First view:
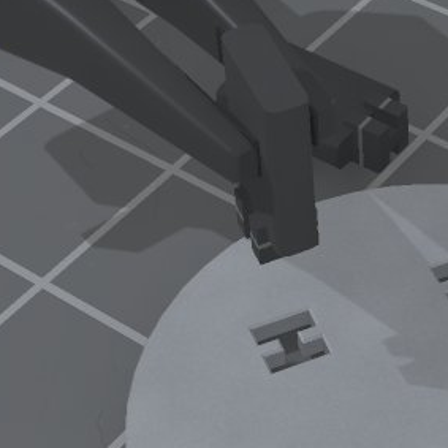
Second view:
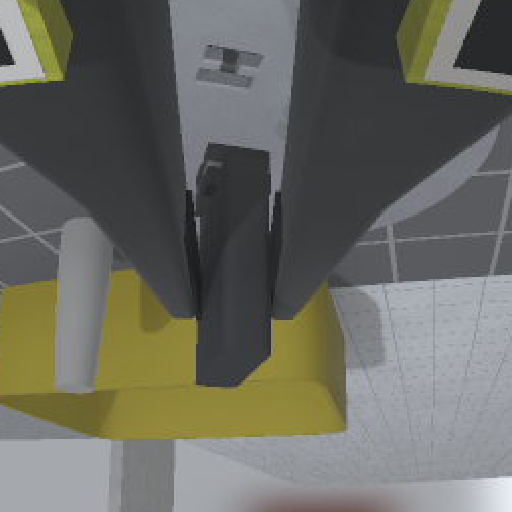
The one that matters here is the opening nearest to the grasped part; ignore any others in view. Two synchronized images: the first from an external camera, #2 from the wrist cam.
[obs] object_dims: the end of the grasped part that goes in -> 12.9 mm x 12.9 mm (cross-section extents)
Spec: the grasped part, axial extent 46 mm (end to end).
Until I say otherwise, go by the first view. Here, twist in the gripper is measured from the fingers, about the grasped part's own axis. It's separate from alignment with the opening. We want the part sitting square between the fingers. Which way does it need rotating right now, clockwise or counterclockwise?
It needs rotating counterclockwise, by 14°.
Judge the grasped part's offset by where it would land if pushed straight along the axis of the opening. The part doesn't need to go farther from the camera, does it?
No, it doesn't.
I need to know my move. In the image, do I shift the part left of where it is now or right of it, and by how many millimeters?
Right of it, 1 mm
